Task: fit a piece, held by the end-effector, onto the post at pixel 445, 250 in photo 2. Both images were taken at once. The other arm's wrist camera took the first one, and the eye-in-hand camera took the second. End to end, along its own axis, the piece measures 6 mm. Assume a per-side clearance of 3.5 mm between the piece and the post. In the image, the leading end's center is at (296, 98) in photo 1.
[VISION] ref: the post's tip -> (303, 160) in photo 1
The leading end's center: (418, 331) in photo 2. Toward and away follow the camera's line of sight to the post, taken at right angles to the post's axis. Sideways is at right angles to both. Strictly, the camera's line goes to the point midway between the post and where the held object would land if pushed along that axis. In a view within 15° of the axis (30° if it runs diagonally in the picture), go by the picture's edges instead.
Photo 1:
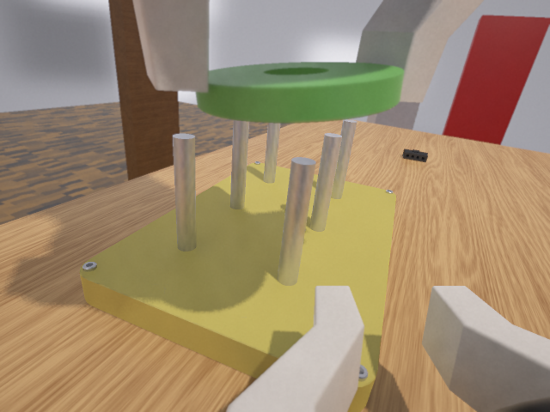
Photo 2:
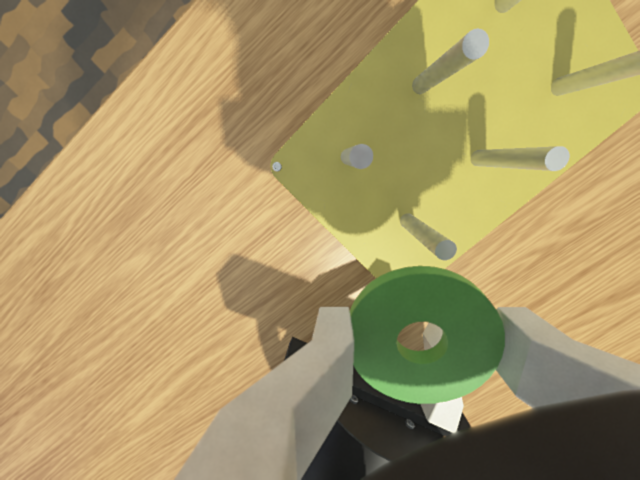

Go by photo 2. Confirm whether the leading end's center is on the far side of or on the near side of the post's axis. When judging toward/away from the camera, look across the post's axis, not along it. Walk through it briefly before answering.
Photo 2: leading end at (418, 331), post at (445, 250)
Photo 1: leading end at (296, 98), post at (303, 160)
Let g be the gap along the axis, d the offset away from photo 2's camera, and s the offset to the right in photo 2
s ≈ -26.8 mm
In photo 2 it looks 11.0 mm out along the axis: 0.51 g + 0.84 d + 0.19 s = 11.0
In photo 1 it looks 15.2 mm out along the axis: 0.96 g - 0.09 d + 0.28 s = 15.2
Solving: g = 24.1 mm, d = 4.5 mm
Final answer: far side
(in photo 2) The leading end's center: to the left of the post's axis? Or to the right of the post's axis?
left
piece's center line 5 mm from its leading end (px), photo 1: (296, 77)
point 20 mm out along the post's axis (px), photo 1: (311, 103)
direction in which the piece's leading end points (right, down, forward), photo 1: [0.03, 0.88, 0.48]
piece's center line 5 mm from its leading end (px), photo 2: (421, 340)
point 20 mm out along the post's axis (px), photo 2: (471, 270)
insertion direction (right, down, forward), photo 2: [0.00, -0.28, 0.96]
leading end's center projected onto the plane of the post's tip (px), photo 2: (399, 296)
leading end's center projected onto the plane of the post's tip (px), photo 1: (285, 186)
